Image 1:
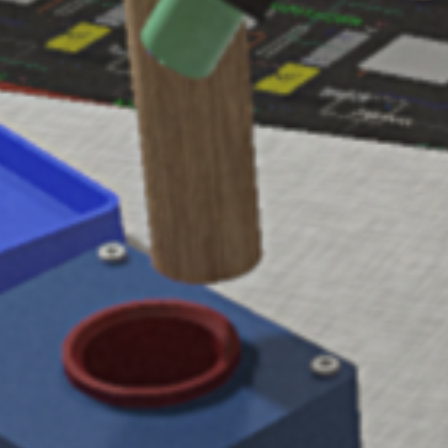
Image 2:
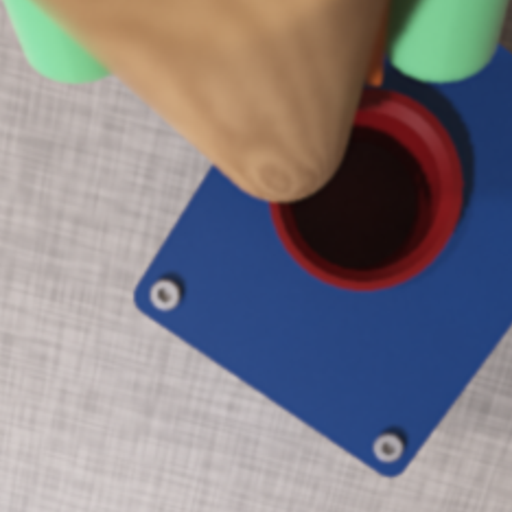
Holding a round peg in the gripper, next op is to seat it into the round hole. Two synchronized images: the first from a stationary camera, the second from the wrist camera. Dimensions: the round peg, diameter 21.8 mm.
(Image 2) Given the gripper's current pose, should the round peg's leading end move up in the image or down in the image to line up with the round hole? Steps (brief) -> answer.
Tip at [280, 131], round hole at [365, 192]
Gap along the axis ≈ 12.3 mm
Pushed straight in, it lands at [282, 140]
Its miss has a component of 51.5 px up in the image
Scale that way ≈ 5.98 px/mm
Offset = 51.5 / 5.98 = 8.6 mm
=> Down

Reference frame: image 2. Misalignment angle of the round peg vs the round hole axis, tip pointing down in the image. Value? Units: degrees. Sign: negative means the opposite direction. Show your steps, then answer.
Tip at [280, 131]
50 mm back along its center line: [261, 68]
If it were straight, that would be at [261, 68]
The difference has a component of 0.0 px down in the image
At about 10.03 px/mm, that's 0.0 / 10.03 = 0.0 mm
Its rear end leans asin(0.0 / 50) = 0° that way
=> 0

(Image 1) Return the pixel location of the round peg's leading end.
[207, 256]

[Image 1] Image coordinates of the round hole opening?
[151, 345]

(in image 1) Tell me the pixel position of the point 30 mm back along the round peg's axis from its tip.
[195, 120]

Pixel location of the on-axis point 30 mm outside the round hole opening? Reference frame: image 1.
[136, 211]

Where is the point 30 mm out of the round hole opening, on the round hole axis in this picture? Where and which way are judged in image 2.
[376, 177]

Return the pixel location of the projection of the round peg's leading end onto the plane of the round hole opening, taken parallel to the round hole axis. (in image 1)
[212, 309]
